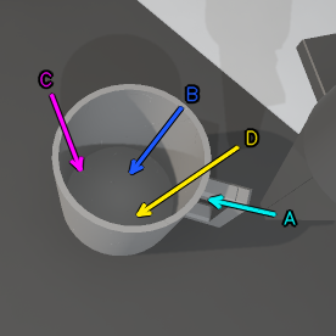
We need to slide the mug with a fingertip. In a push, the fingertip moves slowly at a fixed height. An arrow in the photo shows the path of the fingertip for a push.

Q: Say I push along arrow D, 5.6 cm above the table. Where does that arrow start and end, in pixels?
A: From [237, 147] to [138, 214]

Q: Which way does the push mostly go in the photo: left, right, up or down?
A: left

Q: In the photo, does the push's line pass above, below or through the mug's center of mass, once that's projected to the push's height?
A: Below it

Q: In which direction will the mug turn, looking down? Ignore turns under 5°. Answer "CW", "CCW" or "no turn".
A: CW
